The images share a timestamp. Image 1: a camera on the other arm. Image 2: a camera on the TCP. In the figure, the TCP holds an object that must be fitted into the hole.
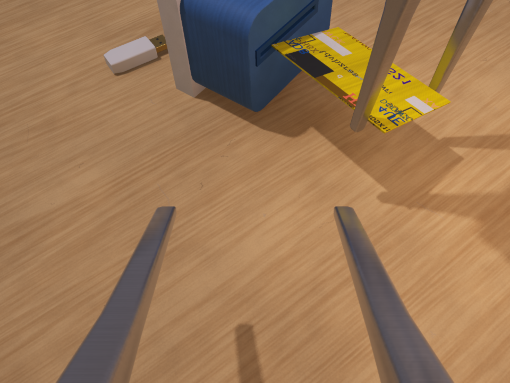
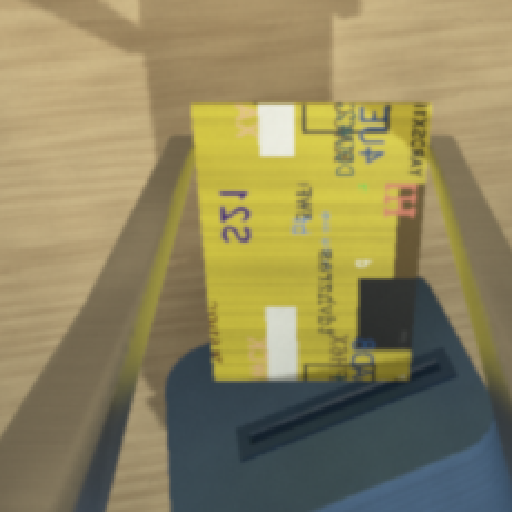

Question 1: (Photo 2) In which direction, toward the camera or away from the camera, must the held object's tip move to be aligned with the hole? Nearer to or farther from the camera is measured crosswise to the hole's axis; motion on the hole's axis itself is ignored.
Toward
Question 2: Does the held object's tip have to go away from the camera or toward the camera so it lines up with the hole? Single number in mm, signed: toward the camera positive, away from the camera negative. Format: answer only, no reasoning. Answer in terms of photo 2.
5.2
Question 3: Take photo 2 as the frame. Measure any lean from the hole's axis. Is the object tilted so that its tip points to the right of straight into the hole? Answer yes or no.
no
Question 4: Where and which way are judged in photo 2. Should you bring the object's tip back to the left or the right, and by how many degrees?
The right, 16°
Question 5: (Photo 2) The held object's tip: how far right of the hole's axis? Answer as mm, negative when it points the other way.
-6.2
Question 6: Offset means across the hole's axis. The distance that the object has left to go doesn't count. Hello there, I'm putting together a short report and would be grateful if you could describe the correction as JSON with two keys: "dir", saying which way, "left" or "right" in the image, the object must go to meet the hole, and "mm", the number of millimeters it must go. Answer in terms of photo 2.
{"dir": "right", "mm": 6.2}
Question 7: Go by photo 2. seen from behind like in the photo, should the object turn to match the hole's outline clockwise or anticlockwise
anticlockwise
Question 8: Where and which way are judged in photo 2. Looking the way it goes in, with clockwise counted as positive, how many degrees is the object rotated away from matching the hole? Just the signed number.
+12
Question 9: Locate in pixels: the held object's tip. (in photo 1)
(306, 35)
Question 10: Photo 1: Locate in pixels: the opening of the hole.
(289, 30)
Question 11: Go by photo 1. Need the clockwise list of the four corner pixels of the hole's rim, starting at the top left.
(261, 53), (315, 5), (314, 9), (261, 57)
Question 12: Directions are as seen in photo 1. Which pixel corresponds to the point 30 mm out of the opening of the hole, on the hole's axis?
(334, 48)
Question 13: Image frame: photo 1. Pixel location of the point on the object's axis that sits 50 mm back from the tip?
(367, 79)
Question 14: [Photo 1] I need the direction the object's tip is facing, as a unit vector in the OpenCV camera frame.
[-0.60, -0.63, 0.49]
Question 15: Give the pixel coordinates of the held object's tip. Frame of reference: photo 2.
(311, 379)
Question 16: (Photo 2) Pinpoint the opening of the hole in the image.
(345, 401)
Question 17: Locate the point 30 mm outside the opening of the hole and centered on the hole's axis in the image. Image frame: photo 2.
(315, 328)
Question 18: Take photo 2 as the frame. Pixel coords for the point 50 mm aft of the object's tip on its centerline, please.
(311, 234)
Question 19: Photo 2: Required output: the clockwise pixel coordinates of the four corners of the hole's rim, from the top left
(250, 434), (435, 361), (439, 368), (251, 443)
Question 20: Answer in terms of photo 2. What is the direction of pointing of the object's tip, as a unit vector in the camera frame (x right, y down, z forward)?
[0.00, 0.89, 0.45]
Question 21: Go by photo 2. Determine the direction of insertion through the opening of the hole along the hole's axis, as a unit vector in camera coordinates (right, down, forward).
[0.28, 0.83, 0.49]
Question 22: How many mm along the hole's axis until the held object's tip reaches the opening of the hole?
7.6 mm
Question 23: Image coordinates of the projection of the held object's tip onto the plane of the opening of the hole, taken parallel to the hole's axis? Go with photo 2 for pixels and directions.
(319, 397)
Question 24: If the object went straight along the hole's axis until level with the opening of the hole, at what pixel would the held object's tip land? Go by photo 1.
(295, 31)
